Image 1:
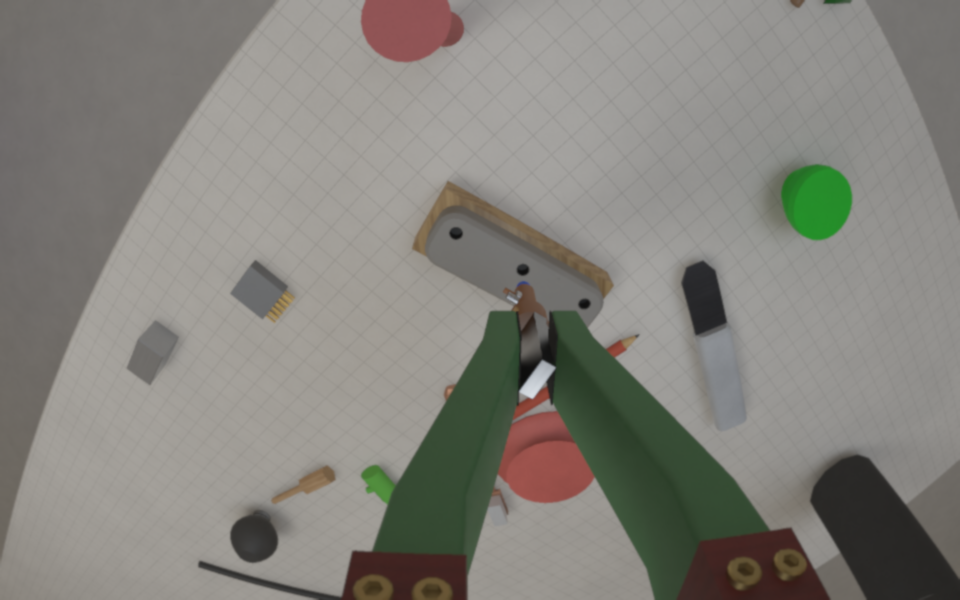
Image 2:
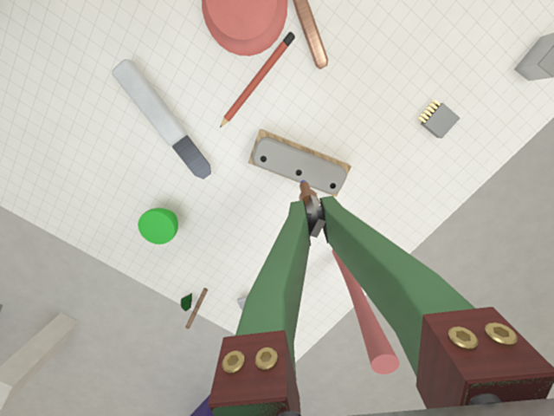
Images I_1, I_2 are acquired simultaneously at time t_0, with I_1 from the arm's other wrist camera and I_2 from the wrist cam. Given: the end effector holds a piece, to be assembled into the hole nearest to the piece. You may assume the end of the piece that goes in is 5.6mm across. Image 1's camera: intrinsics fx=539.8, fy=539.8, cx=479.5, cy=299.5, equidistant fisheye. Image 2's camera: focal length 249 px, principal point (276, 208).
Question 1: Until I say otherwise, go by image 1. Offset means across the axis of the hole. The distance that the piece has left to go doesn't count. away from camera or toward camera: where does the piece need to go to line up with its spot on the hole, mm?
away from camera, 3.9 mm
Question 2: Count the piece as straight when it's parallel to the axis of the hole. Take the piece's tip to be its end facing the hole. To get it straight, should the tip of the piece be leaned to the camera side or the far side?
Lean it 6° to the camera side.
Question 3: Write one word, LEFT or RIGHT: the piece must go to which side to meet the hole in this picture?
RIGHT
